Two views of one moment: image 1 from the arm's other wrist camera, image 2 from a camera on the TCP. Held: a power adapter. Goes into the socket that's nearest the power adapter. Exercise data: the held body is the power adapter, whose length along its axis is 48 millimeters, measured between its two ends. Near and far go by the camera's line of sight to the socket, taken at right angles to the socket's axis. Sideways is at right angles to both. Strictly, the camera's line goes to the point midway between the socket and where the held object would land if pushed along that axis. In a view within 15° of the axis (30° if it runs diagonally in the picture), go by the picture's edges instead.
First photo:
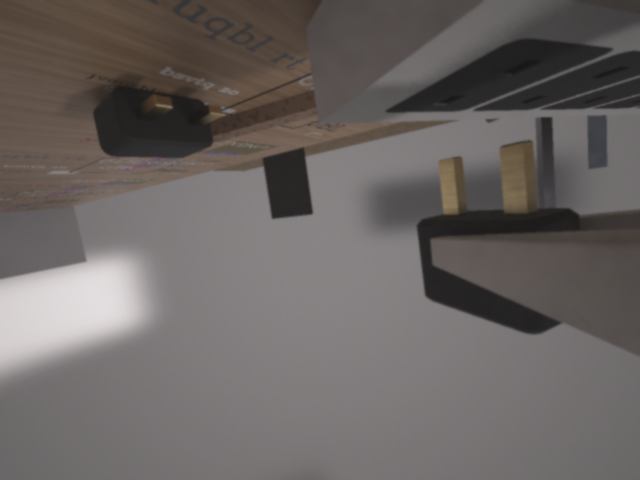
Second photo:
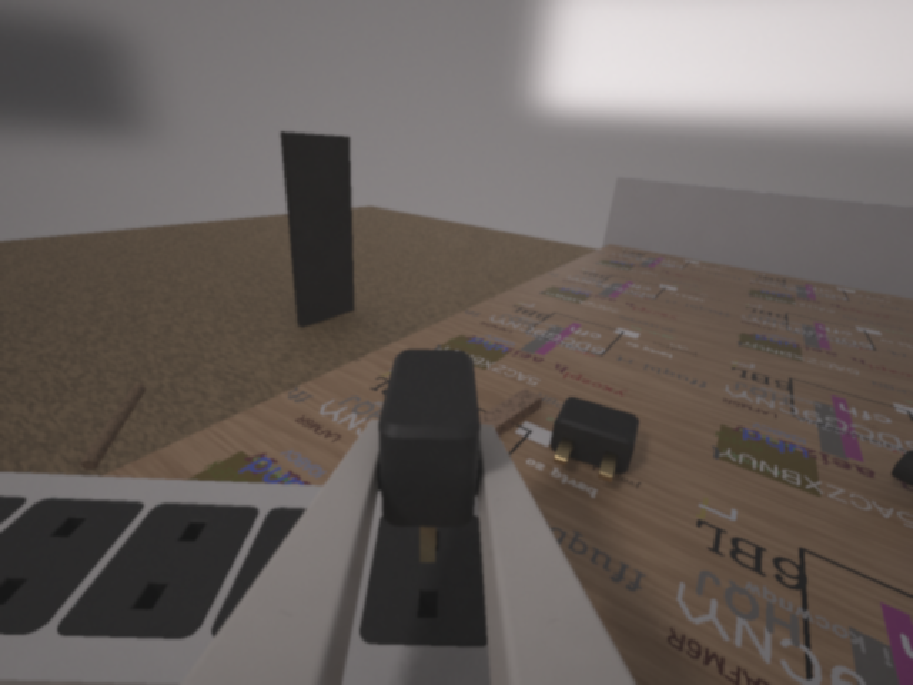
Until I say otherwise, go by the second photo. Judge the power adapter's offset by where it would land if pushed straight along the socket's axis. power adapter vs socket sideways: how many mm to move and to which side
0.9 mm, right
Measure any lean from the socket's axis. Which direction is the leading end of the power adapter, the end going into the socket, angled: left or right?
right
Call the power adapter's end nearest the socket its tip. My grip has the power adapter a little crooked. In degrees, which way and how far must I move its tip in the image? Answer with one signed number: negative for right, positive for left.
2°
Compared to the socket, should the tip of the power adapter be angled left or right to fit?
Left.
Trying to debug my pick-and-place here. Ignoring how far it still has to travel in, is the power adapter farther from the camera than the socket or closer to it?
Farther
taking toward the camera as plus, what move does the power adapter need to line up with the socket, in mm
+2.6 mm
